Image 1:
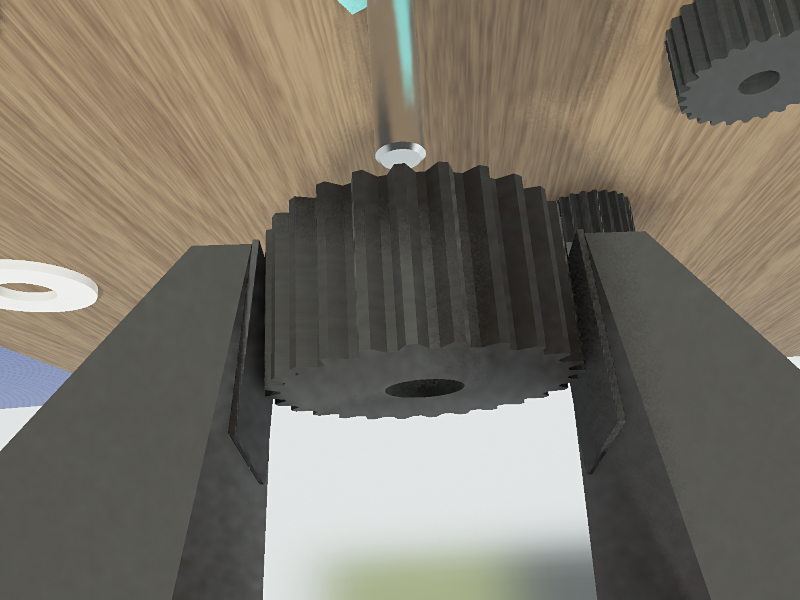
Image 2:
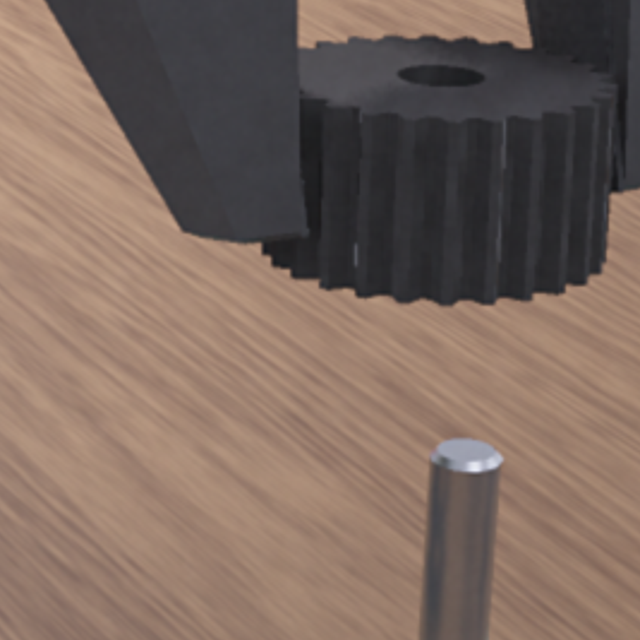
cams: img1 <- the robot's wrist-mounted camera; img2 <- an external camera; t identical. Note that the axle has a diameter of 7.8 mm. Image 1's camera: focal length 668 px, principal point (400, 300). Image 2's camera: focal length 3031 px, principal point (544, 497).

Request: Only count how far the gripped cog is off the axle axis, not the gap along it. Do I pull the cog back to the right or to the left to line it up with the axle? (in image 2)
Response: right
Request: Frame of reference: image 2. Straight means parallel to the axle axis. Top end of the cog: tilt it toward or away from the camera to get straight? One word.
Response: toward
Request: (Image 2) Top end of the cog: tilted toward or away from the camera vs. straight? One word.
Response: away
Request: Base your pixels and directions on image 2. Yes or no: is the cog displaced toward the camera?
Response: No
